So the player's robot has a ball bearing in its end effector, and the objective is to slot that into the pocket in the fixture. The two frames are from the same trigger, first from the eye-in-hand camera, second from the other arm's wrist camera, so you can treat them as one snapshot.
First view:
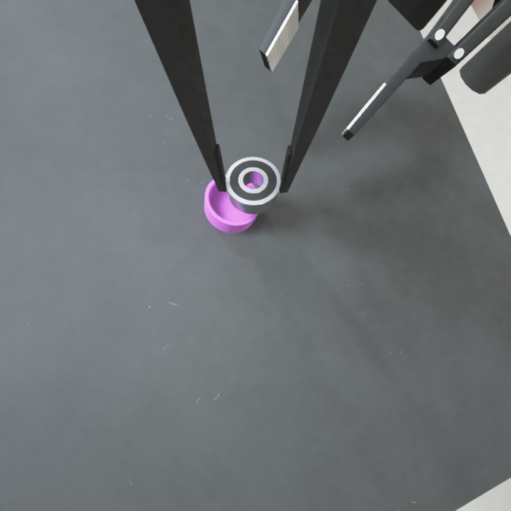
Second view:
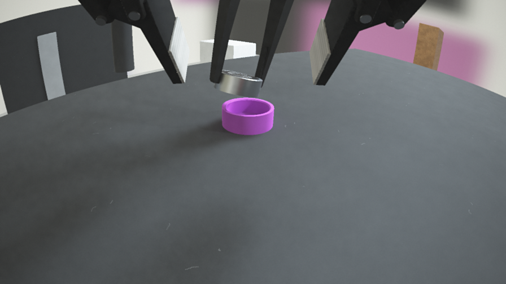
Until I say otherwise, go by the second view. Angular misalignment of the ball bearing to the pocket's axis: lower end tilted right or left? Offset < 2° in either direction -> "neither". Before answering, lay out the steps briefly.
Lower end at (236, 90)
10 mm back along its center line: (238, 79)
If it were straight, that would be at (236, 79)
The difference has a component of 2.4 px right
At about 1.19 px/mm, that's 2.4 / 1.19 = 2.0 mm
Its top leans asin(2.0 / 10) = 12° that way, so its lower end points left
Answer: Left
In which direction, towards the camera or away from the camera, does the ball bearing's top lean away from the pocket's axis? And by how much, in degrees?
8° away
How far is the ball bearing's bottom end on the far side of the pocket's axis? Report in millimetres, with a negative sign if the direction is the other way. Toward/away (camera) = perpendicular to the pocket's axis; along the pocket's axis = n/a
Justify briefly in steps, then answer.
The second view: lower end at (236, 90), pocket at (247, 106)
The first view: lower end at (253, 191), pocket at (233, 199)
Let g be the gap along the axis, d the offset away from the second view's camera, and s the offset to the right in the second view
s ≈ -10.5 mm
In the second view it looks 12.9 mm out along the axis: 0.94 g + 0.35 d + 0.01 s = 12.9
In the first view it looks 10.3 mm out along the axis: 0.53 g - 0.79 d + 0.32 s = 10.3
Solving: g = 16.2 mm, d = -6.4 mm
Answer: -6.4
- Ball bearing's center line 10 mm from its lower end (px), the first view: (253, 183)
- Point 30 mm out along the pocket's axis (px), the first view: (240, 176)
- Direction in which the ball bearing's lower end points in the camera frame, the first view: [-0.02, 0.27, 0.96]
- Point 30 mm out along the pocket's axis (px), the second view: (249, 73)
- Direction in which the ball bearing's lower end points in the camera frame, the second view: [-0.23, 0.91, 0.34]
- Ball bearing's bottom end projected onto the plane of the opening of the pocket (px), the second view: (236, 108)
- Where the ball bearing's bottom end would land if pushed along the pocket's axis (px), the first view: (248, 202)
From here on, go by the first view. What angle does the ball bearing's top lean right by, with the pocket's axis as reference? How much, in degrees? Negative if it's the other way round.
-13
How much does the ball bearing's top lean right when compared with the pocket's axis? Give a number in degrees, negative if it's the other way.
-13
